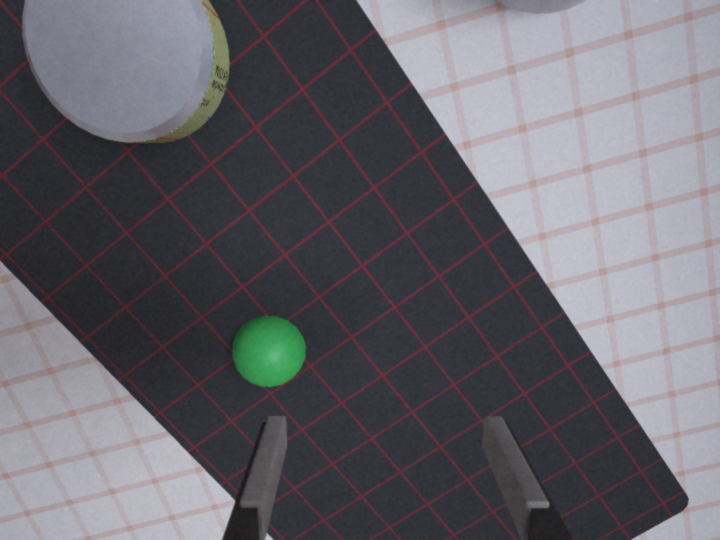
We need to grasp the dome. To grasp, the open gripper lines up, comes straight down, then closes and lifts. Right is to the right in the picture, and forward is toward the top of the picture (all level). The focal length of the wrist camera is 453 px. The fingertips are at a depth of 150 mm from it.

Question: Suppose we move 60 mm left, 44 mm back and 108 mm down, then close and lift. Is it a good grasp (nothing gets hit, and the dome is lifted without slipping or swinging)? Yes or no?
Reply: No

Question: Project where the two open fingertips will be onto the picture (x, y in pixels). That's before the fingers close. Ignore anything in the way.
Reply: [215, 387] and [326, 387]

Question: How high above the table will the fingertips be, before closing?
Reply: 15 mm
